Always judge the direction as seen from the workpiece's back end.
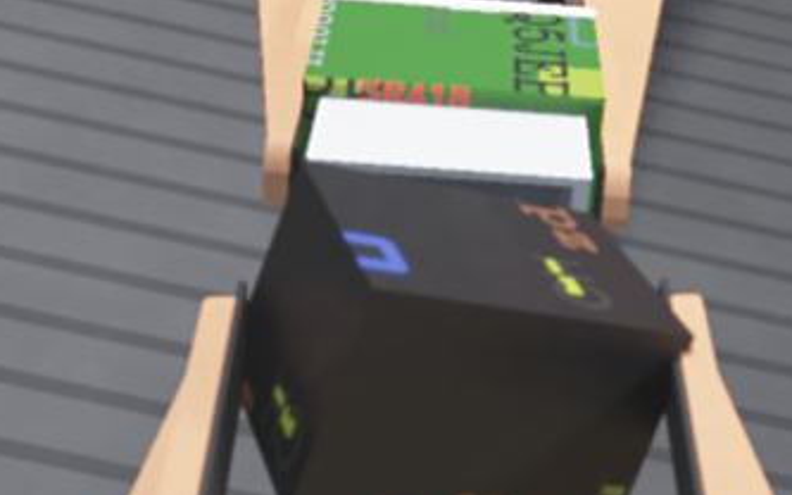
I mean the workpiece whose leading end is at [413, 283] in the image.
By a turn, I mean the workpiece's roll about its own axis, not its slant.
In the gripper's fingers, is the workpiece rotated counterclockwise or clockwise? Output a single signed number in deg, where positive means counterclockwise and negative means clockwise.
-21
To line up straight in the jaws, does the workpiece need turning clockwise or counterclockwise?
Counterclockwise
